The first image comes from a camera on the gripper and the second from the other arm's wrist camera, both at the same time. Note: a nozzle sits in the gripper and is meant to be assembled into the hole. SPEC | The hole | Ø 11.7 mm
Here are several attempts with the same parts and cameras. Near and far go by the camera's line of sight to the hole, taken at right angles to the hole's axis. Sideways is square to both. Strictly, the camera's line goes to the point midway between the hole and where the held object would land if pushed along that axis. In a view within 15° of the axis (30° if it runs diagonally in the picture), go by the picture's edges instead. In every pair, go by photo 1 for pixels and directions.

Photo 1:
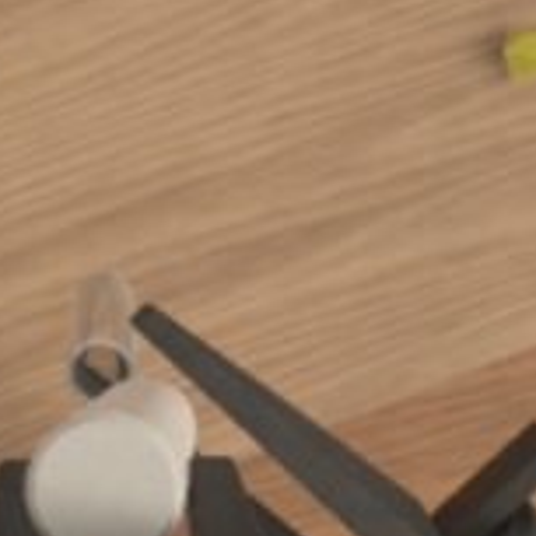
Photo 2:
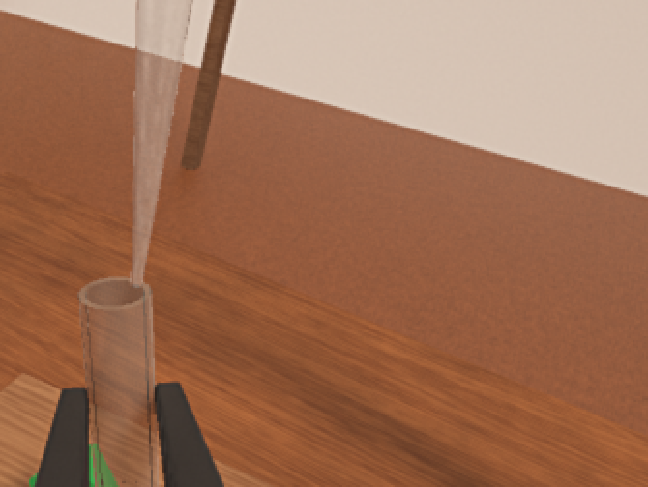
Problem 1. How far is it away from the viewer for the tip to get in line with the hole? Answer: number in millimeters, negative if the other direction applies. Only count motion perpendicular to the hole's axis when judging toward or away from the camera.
-5.1
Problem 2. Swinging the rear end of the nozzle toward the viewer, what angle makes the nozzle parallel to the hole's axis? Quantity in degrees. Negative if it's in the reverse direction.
-16
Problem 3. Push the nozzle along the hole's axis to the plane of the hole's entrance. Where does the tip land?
(156, 395)
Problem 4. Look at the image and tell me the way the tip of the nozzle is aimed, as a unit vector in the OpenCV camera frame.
[0.13, -0.04, 0.99]
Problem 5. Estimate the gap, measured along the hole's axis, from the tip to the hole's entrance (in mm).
6.7 mm

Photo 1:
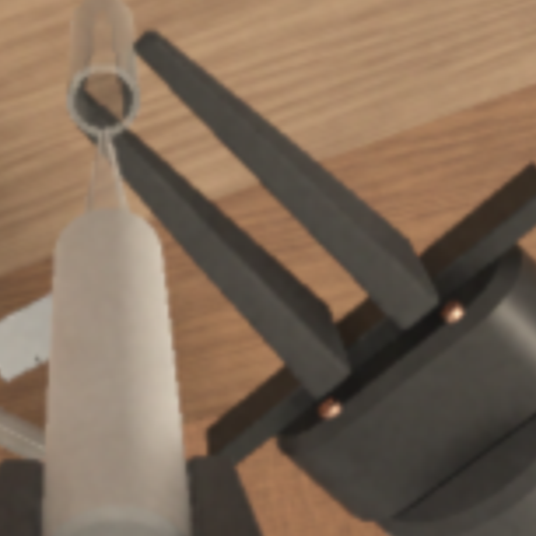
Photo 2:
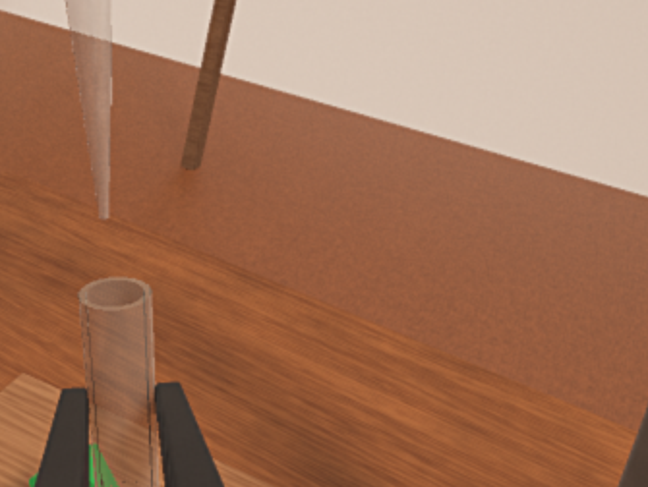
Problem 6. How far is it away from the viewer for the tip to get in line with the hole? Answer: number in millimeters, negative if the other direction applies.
-1.6
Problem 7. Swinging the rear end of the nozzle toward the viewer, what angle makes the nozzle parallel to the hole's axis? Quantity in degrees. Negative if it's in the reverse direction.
1
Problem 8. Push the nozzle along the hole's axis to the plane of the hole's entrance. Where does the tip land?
(103, 108)
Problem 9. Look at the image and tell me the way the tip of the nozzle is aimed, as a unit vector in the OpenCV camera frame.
[0.03, -0.49, 0.87]
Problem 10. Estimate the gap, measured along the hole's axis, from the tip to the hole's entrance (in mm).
16.3 mm

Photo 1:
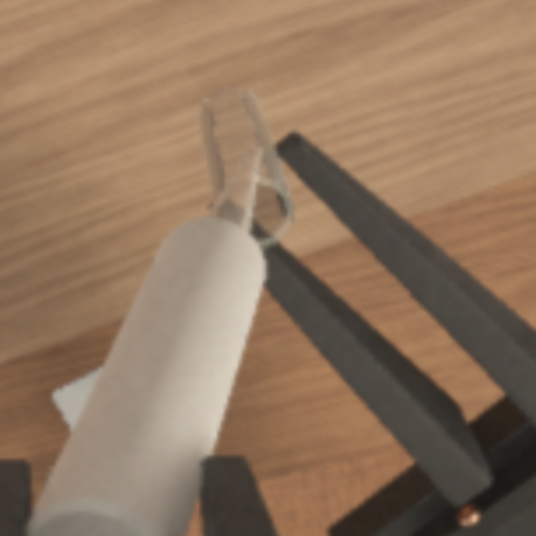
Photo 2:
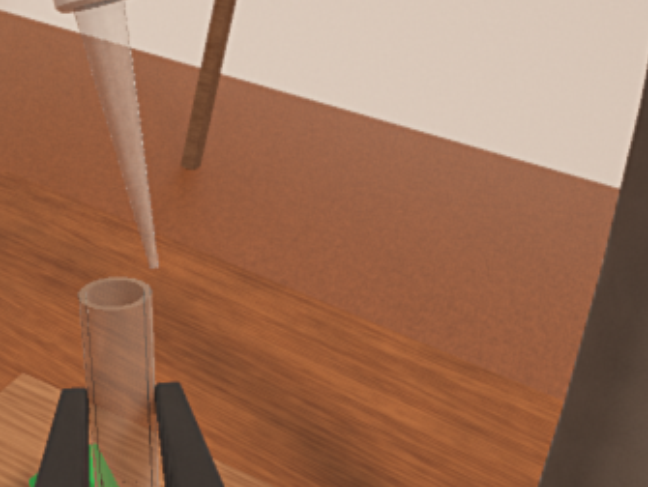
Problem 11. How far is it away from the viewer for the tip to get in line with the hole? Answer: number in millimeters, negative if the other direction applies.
12.2
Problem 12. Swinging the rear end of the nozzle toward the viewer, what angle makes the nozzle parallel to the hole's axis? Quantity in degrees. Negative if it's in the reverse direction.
-4
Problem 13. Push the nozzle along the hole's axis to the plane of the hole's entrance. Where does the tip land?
(255, 149)
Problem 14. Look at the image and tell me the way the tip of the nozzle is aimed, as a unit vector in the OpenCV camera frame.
[0.27, -0.47, 0.84]
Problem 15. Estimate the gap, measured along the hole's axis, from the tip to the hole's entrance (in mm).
0.8 mm

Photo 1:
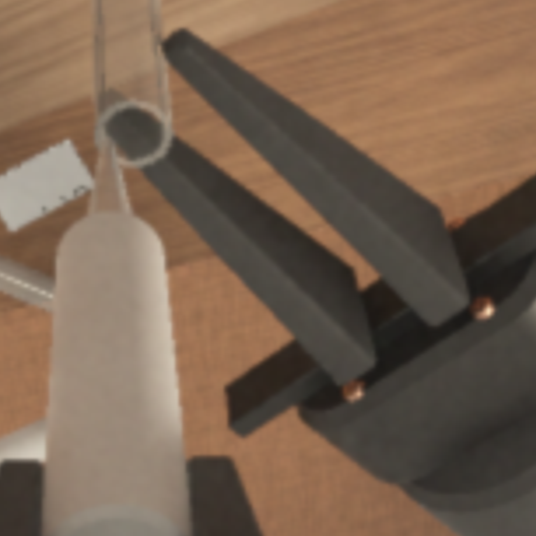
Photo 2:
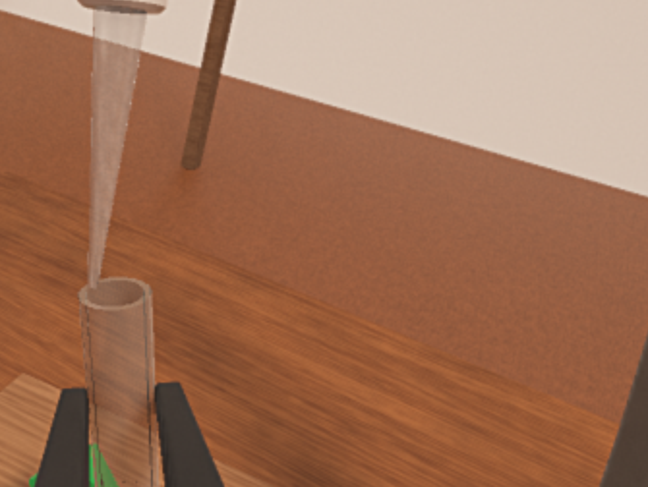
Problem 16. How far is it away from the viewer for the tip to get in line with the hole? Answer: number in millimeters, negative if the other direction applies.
-1.1
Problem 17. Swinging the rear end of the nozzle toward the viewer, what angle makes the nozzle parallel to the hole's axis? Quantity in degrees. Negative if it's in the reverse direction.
-14
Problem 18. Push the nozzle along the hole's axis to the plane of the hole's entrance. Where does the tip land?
(107, 140)
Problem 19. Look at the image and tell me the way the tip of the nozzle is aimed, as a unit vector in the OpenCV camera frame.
[0.04, -0.49, 0.87]
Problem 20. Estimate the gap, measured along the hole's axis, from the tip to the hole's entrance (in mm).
0.4 mm

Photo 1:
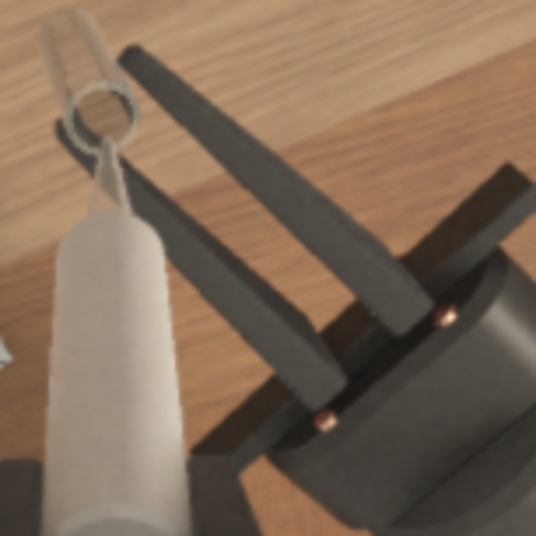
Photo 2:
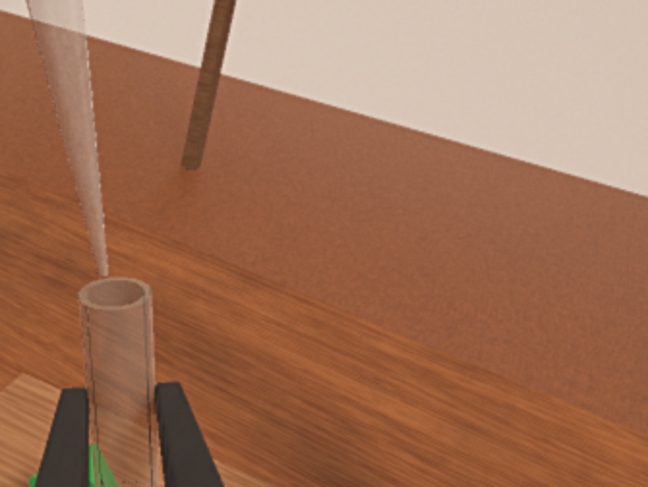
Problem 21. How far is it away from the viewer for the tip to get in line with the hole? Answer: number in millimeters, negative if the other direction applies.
-2.6
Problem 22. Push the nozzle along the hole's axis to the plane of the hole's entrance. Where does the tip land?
(103, 133)
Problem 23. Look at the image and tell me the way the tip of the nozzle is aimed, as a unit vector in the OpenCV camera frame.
[0.04, -0.49, 0.87]
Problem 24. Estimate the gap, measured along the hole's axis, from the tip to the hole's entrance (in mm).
5.0 mm

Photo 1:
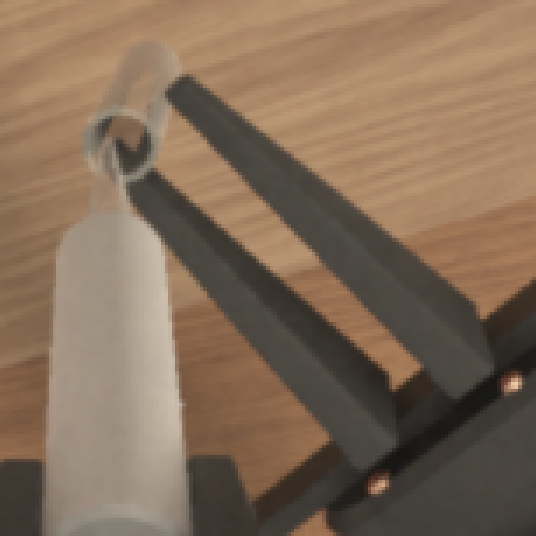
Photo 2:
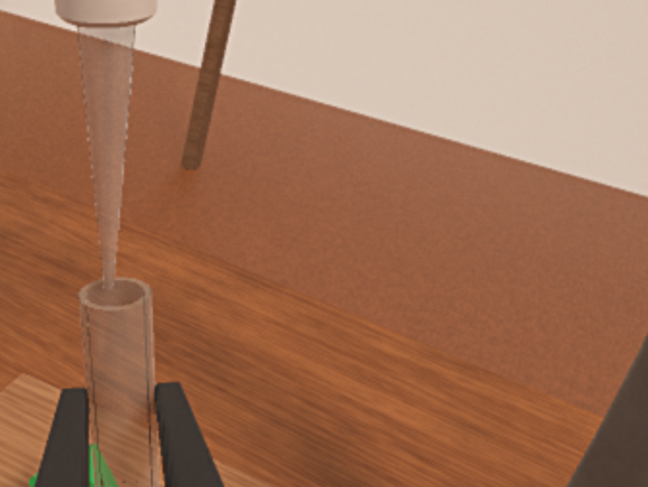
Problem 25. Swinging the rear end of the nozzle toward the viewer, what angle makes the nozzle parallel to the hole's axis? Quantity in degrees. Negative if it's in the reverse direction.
0
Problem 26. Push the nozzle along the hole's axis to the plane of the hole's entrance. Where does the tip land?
(107, 141)
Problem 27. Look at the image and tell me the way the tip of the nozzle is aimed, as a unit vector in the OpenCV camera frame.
[0.04, -0.49, 0.87]
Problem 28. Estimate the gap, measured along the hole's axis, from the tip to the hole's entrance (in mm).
0.3 mm
